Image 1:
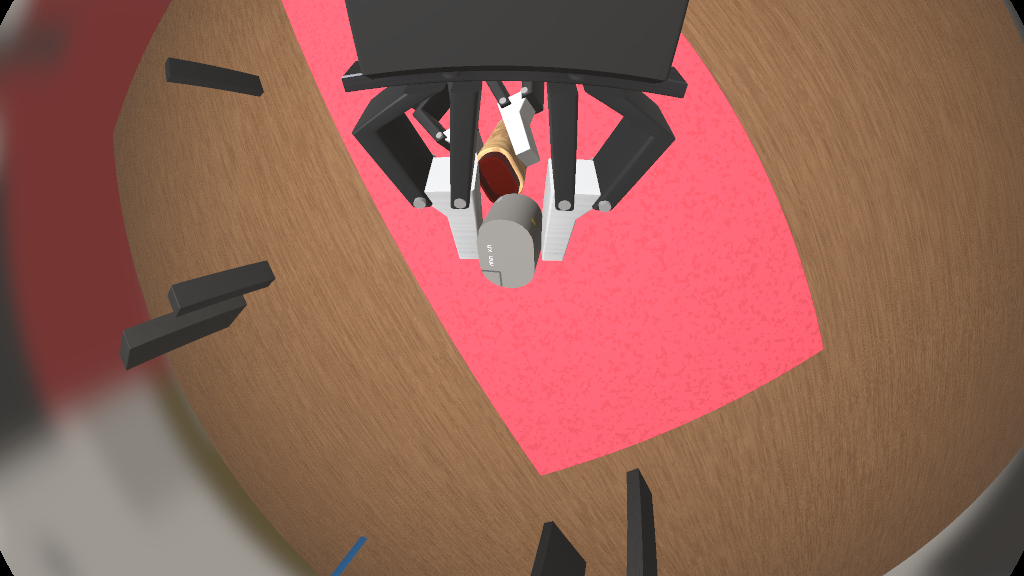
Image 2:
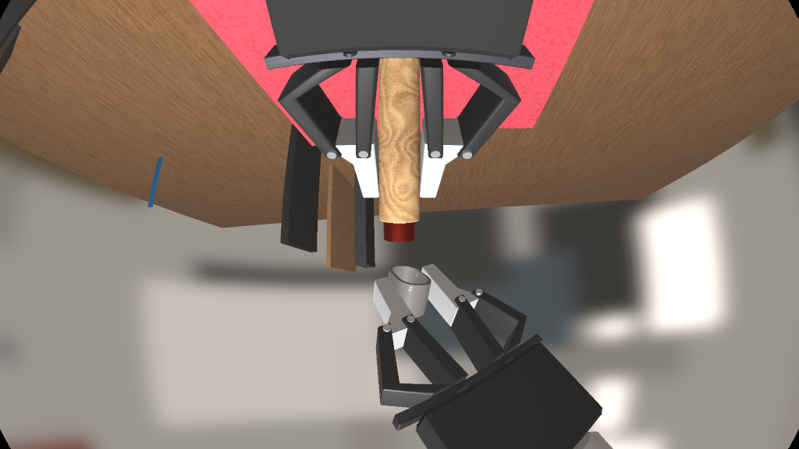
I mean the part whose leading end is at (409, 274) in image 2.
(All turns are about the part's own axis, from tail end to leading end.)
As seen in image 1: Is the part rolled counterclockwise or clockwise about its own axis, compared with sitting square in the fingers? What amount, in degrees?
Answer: counterclockwise, 5°

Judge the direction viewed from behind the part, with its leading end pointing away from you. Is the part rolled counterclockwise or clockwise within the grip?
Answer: counterclockwise
